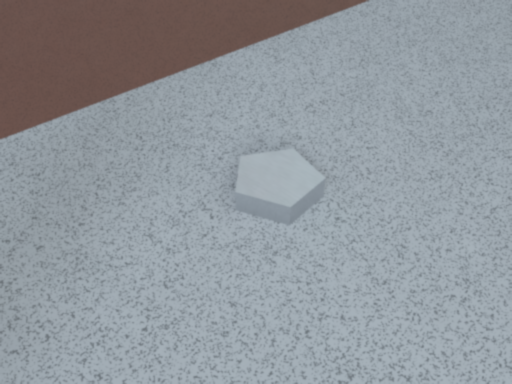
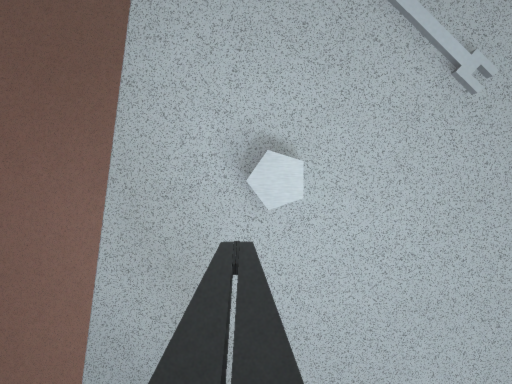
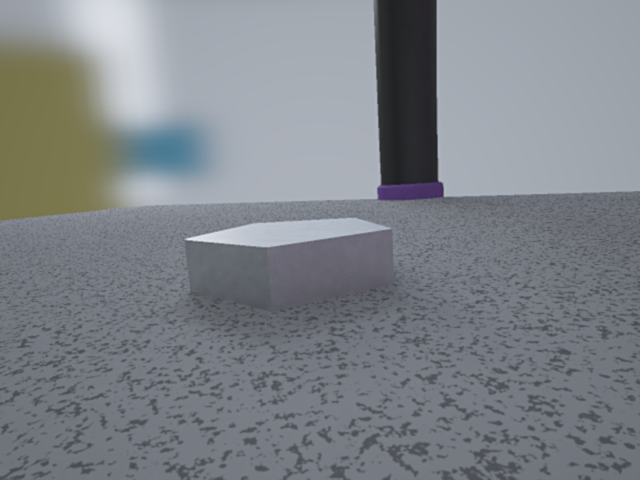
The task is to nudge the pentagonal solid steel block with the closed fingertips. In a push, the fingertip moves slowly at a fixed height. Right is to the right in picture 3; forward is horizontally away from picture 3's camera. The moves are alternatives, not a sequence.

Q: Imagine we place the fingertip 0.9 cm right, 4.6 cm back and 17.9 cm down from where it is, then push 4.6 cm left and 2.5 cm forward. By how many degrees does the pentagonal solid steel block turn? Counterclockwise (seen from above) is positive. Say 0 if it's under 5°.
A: 0

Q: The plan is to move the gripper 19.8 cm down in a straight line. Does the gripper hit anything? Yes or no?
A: Yes

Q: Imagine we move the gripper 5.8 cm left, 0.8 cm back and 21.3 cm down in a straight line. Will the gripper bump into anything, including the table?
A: Yes

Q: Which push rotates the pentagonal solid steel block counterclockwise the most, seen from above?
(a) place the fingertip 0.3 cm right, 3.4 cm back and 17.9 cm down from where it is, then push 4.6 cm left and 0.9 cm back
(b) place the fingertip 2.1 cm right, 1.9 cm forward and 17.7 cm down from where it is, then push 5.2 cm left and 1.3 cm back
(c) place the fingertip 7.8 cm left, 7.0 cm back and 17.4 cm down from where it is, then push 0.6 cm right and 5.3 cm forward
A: (b)
